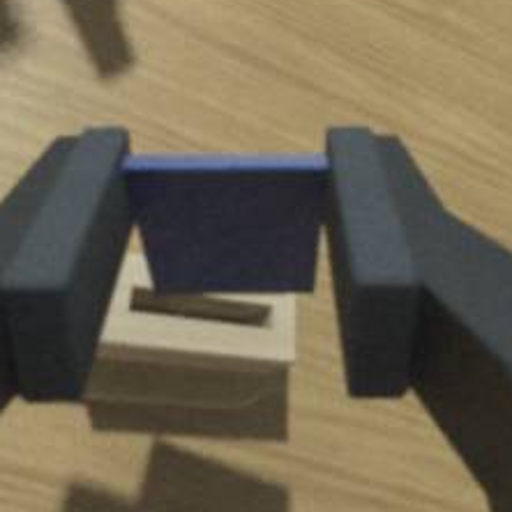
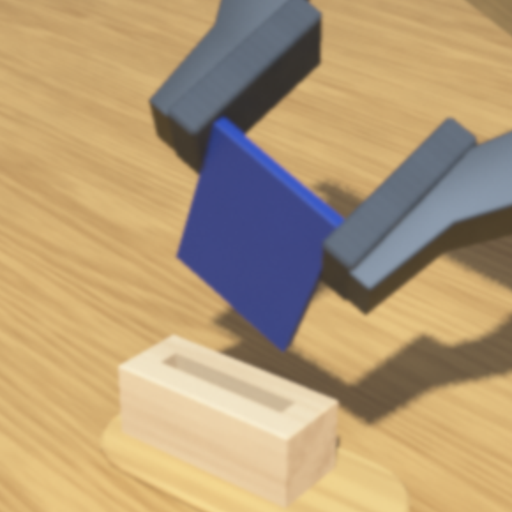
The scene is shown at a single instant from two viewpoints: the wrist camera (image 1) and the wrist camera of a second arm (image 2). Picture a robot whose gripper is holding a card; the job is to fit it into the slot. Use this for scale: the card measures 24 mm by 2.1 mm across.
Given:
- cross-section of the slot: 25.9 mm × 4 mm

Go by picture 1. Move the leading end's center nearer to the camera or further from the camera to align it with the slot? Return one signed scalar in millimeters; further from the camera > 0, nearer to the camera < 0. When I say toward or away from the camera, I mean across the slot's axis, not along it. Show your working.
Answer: Picture 1: leading end at (234, 288), slot at (204, 308)
Picture 2: leading end at (232, 301), slot at (226, 381)
Let g be the gap along the axis, d the offset away from picture 1's camera, and s the offset downward in picture 1
s ≈ -0.4 mm
In picture 1 it looks 5.2 mm out along the axis: 0.4 g + 0.91 d = 5.2
In picture 2 it looks 13.0 mm out along the axis: 0.85 g + 0.06 d + 0.52 s = 13.0
Solving: g = 15.6 mm, d = -1.2 mm
=> 1.2

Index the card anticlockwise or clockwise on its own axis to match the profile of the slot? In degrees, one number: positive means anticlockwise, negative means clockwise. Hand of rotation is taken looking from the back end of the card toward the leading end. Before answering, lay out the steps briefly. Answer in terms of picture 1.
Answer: Across its leading end, its midline runs from (155, 289) to (314, 288)
Matched to the slot, that would run from (155, 290) to (314, 286)
So it's rolled about 1° clockwise
=> 1

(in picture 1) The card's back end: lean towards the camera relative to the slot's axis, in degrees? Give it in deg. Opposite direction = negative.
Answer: 16
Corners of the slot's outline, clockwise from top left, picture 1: (131, 285), (272, 305), (272, 329), (128, 311)
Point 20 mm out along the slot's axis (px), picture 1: (254, 280)
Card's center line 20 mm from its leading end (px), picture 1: (229, 216)
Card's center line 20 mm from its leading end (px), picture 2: (261, 224)
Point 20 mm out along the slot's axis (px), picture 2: (225, 275)
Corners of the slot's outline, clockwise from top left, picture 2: (160, 362), (175, 353), (295, 402), (280, 413)
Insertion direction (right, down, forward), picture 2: [-0.05, 0.88, 0.48]
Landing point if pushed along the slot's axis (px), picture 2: (233, 383)
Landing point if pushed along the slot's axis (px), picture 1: (197, 309)
